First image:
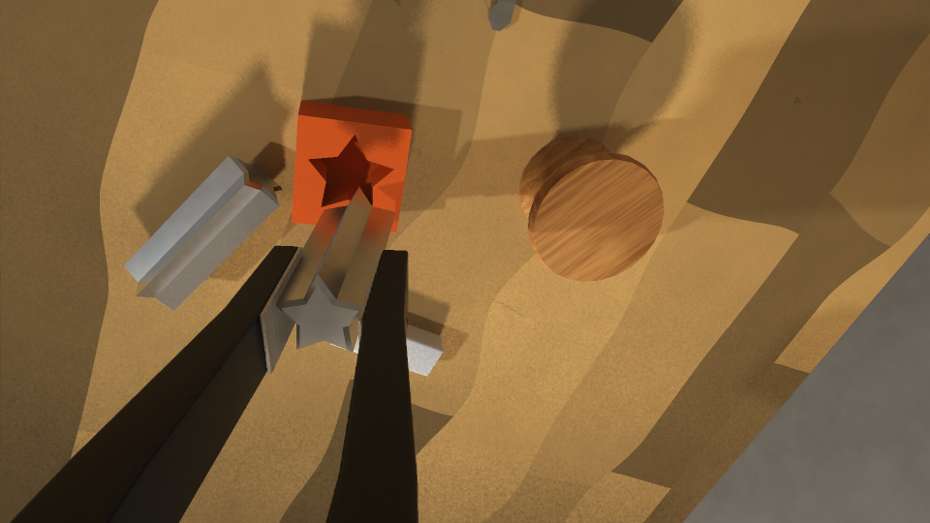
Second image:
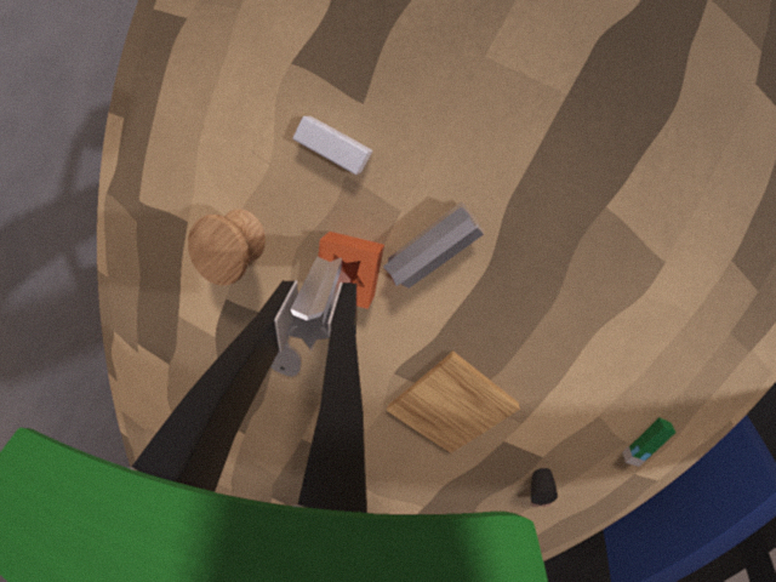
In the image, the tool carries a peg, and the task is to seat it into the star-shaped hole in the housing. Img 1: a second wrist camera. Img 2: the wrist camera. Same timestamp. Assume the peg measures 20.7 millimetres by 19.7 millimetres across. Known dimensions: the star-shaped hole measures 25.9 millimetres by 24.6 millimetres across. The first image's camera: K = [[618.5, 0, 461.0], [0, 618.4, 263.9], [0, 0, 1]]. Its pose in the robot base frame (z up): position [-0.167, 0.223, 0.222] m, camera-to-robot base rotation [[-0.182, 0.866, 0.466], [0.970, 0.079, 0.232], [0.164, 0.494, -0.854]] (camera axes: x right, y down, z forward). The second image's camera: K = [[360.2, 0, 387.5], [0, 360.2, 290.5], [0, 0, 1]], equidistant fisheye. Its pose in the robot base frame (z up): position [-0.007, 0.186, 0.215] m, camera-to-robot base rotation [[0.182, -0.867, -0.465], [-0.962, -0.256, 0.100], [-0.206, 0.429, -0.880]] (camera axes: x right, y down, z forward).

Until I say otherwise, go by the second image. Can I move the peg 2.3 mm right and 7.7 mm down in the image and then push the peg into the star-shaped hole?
Not yet. Swing the peg's back end 11 degrees left and 2 degrees up in the image, pivoting on its tip. Turn it 9 degrees clockwise, as seen from its back end. Then make that move, and guide it straight in.

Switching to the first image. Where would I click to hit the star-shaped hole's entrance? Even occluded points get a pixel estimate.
(350, 177)

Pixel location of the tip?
(361, 220)

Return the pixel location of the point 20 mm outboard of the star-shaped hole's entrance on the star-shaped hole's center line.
(351, 204)

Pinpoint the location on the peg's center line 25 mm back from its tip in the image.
(345, 259)

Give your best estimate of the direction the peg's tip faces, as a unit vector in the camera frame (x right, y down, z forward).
[0.02, -0.47, 0.88]

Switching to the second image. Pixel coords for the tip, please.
(330, 271)

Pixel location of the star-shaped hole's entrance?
(344, 274)

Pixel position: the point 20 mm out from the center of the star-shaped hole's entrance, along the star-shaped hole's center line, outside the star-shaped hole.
(332, 290)

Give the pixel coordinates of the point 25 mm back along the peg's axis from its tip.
(321, 295)

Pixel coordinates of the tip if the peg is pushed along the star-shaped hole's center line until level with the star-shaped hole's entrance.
(339, 261)

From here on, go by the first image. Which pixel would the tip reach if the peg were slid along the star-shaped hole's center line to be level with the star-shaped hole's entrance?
(360, 199)

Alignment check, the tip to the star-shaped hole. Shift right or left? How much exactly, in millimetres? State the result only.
2.7 mm left
